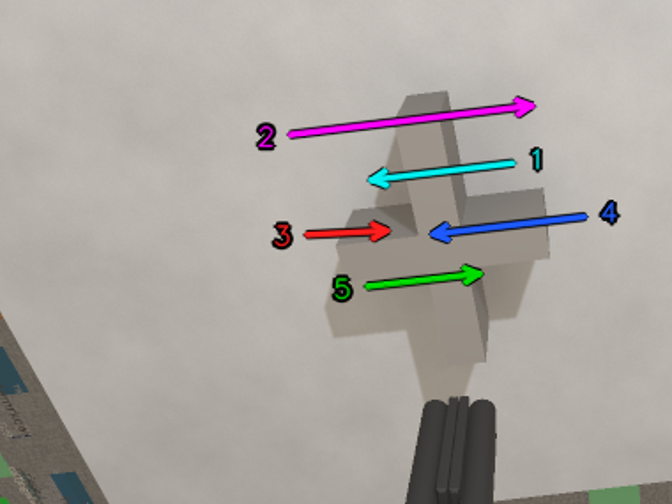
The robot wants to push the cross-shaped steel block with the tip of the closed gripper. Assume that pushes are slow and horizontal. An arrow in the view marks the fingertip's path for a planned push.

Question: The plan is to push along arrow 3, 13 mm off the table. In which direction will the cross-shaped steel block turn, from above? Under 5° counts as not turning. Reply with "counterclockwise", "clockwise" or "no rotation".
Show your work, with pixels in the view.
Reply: The push goes from [307, 234] to [386, 230].
In the view, it goes mostly right.
The center of mass is at [447, 233]. Projected to the push's height, it's at [448, 228].
The push's line passes through the center of mass.
Pushing right, through the center of mass, slides it with almost no turn.
Answer: no rotation
